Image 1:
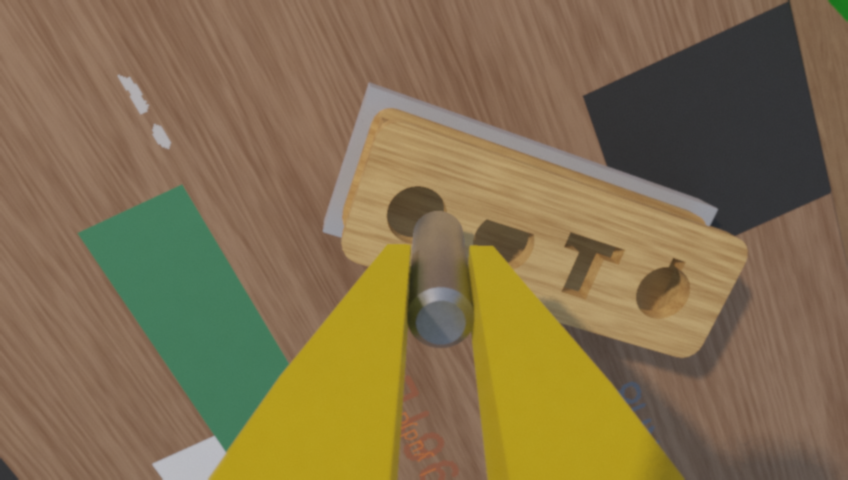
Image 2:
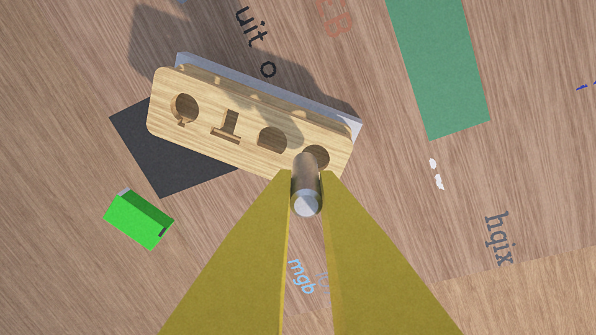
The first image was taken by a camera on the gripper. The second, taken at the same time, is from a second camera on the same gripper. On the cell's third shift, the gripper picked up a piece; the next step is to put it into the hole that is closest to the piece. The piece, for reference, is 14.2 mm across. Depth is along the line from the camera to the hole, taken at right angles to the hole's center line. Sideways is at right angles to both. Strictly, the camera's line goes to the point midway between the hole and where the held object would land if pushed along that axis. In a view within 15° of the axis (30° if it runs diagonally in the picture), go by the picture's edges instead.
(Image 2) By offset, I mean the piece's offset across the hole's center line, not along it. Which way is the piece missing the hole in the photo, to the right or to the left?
It's missing it to the left.
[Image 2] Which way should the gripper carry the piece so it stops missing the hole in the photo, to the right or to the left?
It should carry it to the right.
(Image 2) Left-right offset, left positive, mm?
5.2 mm
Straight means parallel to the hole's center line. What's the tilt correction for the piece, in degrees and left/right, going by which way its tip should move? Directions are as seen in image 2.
6° right
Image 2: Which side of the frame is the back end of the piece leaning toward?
Right
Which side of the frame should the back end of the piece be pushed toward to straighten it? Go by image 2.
Left
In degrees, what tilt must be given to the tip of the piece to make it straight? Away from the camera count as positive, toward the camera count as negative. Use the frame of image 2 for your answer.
-3°
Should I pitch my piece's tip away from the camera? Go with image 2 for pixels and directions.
No.
